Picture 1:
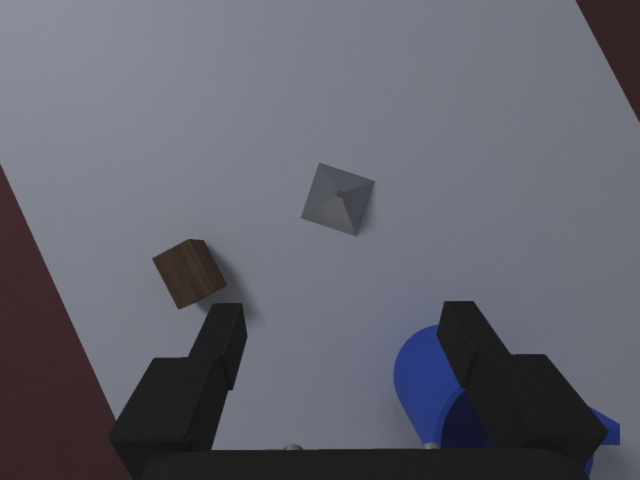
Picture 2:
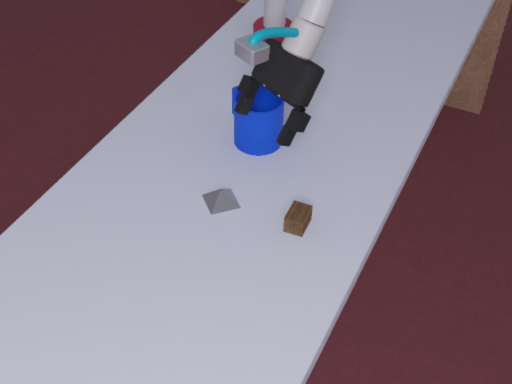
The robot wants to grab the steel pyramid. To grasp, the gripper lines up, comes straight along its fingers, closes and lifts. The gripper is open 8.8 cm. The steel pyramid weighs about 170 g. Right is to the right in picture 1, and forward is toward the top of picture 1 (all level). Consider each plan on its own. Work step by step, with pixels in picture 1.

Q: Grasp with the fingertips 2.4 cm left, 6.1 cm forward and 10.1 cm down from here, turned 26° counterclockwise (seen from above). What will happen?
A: Open fingertips: (252, 237) and (351, 187)
Their height above the table: 1.3 cm
Way in: a finger hits the steel pyramid at (353, 188).
Answer: A finger hits the steel pyramid on the way in.

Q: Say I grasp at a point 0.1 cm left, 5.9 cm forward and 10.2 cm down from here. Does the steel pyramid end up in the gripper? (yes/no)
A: Open fingertips: (276, 215) and (387, 214)
Their height above the table: 1.2 cm
Way in: clear.
The fingers overlap it by 0.4 cm from their tips.
They meet a corner or a slope.
That's too steep for friction to hold.
Answer: no

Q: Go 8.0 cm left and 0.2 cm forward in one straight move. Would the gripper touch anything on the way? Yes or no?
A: Path of the gripper's tip: (342, 318) to (166, 314)
Height above the table: 11.4 cm to 11.4 cm
Nothing is in the way.
Answer: No

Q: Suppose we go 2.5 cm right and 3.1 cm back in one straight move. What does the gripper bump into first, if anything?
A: Path of the gripper's tip: (342, 318) to (398, 388)
Height above the table: 11.4 cm to 11.4 cm
Nothing is in the way.
Answer: Nothing
